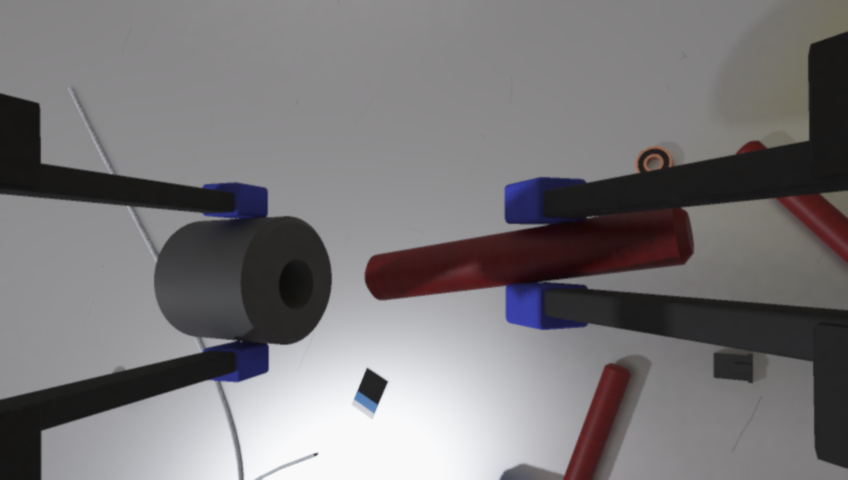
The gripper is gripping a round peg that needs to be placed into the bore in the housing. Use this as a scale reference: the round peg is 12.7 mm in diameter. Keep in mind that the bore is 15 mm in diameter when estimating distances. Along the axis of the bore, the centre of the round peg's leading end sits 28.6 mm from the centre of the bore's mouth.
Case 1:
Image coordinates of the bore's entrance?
x=296, y=284
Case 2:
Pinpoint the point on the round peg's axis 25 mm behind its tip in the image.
x=454, y=266
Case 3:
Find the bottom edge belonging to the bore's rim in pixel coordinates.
x=295, y=309
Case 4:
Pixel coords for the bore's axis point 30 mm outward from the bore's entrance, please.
x=380, y=286
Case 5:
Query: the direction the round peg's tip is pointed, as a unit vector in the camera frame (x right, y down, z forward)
[-0.85, 0.14, 0.51]
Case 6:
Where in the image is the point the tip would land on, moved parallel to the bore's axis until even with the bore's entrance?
x=294, y=277
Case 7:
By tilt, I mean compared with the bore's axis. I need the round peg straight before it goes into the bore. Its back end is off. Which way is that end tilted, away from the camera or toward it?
Toward the camera.
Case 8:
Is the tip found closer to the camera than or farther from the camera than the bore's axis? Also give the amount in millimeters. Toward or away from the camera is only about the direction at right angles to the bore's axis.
1.0 mm closer
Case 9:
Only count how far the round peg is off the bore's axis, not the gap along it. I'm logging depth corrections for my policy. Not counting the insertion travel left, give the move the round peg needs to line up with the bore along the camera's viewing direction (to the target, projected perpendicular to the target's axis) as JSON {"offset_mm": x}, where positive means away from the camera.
{"offset_mm": 1.0}
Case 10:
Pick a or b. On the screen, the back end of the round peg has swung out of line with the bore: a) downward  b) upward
b
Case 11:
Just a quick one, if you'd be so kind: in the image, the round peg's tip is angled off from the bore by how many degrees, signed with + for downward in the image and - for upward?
+7°
